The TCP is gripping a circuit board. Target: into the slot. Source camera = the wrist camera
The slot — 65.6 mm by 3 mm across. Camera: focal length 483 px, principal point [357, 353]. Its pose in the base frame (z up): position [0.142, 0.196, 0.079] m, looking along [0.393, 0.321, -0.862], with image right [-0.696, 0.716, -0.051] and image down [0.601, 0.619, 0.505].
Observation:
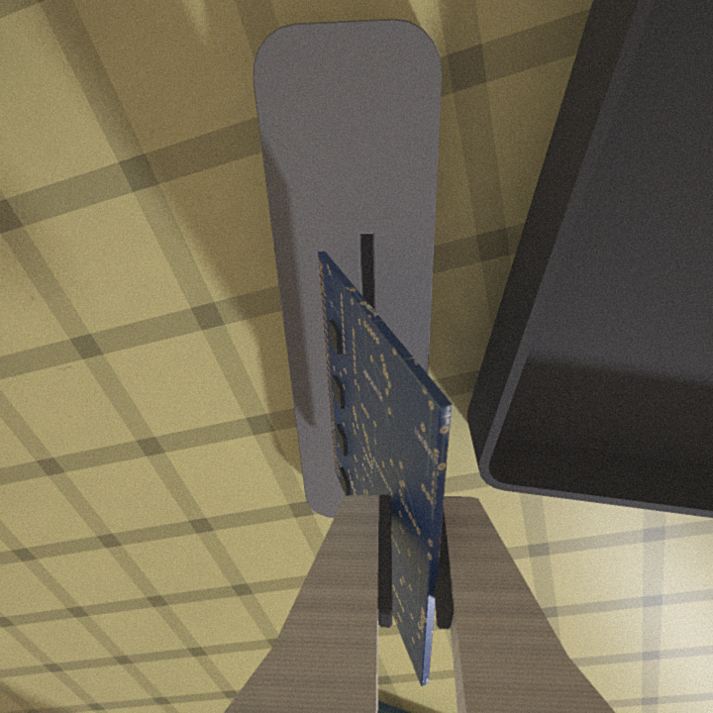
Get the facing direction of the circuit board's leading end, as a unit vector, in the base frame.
[0.25, -0.26, -0.93]
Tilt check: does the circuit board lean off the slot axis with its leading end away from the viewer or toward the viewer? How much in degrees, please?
2 degrees away
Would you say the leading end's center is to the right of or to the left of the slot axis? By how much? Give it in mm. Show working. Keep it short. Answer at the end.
Leading end at [330, 375], slot at [369, 359]
Gap along the axis ≈ 6.7 mm
Pushed straight in, it lands at [332, 361]
Its miss has a component of 35.8 px to the left
Scale that way ≈ 3.84 px/mm
Offset = 35.8 / 3.84 = 9.3 mm
=> 9.3 mm left
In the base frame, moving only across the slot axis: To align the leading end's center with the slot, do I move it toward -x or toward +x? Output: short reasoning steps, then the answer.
Move to the right ≈ 9.3 mm, along [-0.61, 0.79, 0.00]
Move away from the viewer ≈ -2.1 mm, along [0.79, 0.61, 0.00]
x: 9.3 × -0.61 + -2.1 × 0.79 = -7.3 mm
=> -x
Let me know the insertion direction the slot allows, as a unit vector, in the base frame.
[0.00, 0.00, -1.00]
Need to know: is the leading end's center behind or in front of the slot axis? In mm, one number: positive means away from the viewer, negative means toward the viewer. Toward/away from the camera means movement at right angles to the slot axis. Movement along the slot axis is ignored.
2.1
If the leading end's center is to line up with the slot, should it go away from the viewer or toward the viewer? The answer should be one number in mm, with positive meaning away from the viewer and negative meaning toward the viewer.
-2.1
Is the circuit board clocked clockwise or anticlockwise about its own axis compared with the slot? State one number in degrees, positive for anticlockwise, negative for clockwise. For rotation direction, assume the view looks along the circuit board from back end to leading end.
0
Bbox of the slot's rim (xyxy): [359, 234, 377, 454]
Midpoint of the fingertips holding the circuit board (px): [410, 503]
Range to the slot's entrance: 12.5 cm
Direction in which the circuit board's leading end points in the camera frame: [-0.31, -0.48, 0.82]
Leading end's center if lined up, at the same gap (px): [368, 373]
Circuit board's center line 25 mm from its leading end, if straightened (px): [318, 441]
